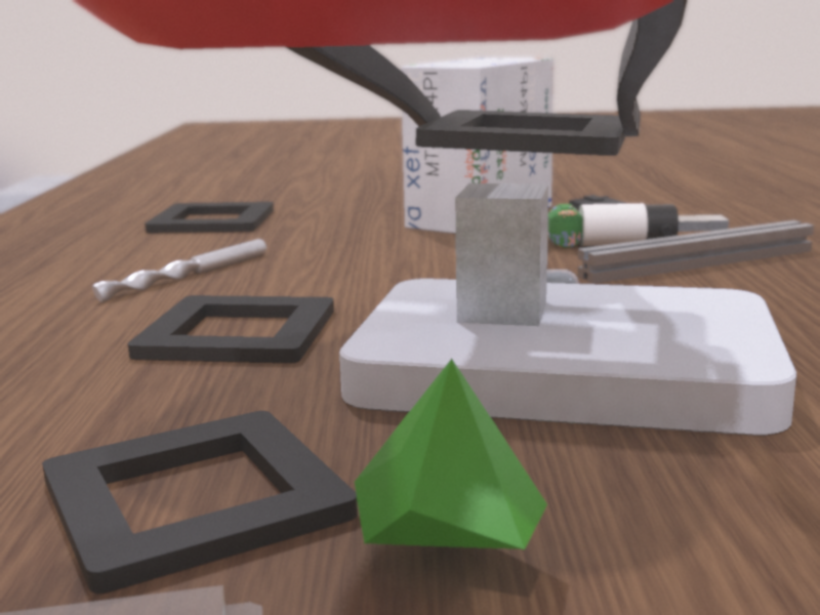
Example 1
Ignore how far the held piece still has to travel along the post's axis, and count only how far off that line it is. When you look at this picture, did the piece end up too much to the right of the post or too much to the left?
right

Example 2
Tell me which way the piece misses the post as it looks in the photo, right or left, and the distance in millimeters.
Right, 6 millimeters

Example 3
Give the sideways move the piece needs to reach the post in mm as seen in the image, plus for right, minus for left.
-6 mm

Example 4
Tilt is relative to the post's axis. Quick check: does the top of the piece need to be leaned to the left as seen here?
Yes.

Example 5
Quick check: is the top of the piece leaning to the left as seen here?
No.

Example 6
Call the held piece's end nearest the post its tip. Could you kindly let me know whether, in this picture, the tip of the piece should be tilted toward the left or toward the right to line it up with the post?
The tip should be tilted toward the right.

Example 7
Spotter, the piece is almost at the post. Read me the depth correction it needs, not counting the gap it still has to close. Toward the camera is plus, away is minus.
+8 mm
